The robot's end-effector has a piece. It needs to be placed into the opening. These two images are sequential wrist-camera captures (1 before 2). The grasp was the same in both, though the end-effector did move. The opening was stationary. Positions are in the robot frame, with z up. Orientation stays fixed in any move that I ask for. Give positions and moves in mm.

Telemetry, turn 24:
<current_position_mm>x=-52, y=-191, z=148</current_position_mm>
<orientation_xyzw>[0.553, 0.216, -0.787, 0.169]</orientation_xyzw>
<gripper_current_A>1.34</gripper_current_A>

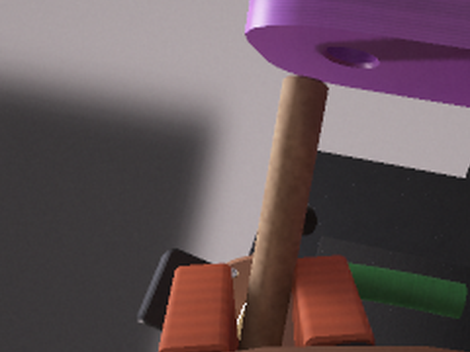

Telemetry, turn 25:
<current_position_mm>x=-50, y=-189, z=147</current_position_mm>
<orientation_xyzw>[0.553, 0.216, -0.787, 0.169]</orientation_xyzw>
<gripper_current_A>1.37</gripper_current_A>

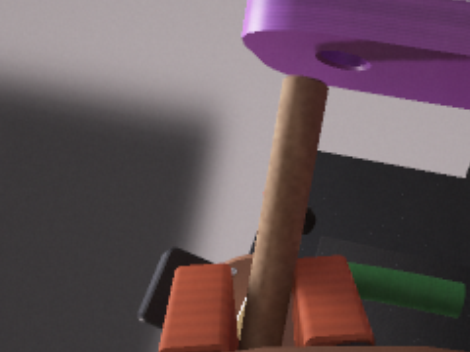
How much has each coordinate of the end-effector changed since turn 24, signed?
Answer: x=2, y=2, z=-1

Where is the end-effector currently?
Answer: x=-50, y=-189, z=147

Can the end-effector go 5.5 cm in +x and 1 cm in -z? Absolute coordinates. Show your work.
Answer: Now at x=-50, y=-189, z=147
Move by x=55, y=0, z=-10
x: -50 + 55 = 5
y: -189 + 0 = -189
z: 147 - 10 = 137
So: x=5, y=-189, z=137
